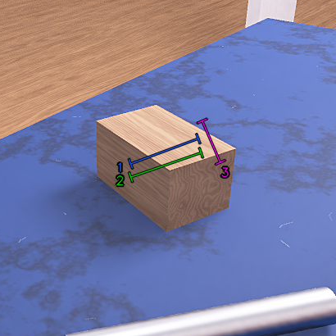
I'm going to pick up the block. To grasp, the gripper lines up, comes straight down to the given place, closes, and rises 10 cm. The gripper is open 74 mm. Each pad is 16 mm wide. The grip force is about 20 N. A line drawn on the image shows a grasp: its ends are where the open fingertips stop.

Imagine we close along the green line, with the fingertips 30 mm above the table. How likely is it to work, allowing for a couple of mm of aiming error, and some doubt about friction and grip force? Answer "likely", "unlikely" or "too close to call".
likely
